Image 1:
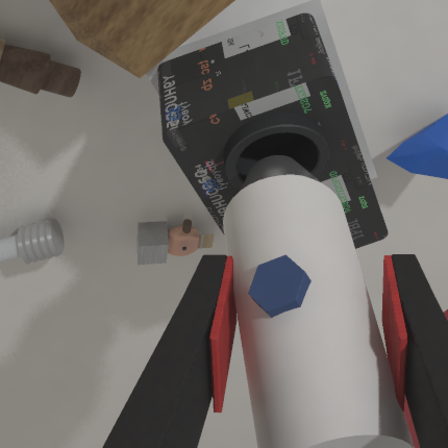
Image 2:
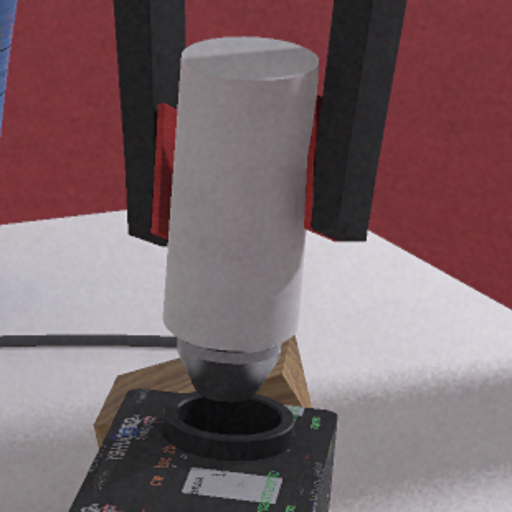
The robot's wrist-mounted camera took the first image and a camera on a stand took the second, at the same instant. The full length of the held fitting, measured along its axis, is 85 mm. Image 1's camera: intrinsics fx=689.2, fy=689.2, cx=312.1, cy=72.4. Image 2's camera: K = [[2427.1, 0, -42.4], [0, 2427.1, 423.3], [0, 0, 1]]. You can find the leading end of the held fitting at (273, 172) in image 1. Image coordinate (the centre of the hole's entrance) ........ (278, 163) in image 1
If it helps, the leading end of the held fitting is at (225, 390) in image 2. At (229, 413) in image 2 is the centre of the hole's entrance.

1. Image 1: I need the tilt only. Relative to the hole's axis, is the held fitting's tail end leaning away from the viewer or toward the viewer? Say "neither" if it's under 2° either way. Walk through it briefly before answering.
If it were straight, the held fitting would be seen about 50° from end-on
It's seen about 50° from end-on
Its tail end leans 50 - 50 = 0°
Final answer: neither
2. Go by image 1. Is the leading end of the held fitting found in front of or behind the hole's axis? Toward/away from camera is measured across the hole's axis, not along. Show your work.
Image 1: tip at (273, 172), hole at (278, 163)
Image 2: tip at (225, 390), hole at (229, 413)
Let g be the gap along the axis, d the offset away from image 1's camera, and s the offset to the right in image 1
s ≈ -2.0 mm
In image 1 it looks 2.4 mm out along the axis: 0.76 g + 0.65 d = 2.4
In image 2 it looks 5.9 mm out along the axis: 0.92 g - 0.37 d - 0.1 s = 5.9
Solving: g = 5.2 mm, d = -2.4 mm
Final answer: in front
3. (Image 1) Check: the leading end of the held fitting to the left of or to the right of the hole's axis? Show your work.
Tip at (273, 172), hole at (278, 163)
Gap along the axis ≈ 5.2 mm
Pushed straight in, it lands at (270, 159)
Its miss has a component of 6.5 px to the left
Scale that way ≈ 3.24 px/mm
Offset = 6.5 / 3.24 = 2.0 mm
Final answer: left
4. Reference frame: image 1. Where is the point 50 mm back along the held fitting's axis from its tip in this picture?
(307, 323)
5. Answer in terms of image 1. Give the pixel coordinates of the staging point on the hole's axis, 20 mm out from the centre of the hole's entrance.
(290, 214)
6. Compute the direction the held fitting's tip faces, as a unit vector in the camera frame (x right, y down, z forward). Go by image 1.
[-0.21, -0.65, 0.73]
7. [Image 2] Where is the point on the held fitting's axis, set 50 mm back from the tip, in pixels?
(239, 199)
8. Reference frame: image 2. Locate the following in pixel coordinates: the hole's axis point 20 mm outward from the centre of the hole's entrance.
(234, 339)
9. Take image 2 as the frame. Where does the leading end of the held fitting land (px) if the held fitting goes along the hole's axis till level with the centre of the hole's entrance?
(224, 409)
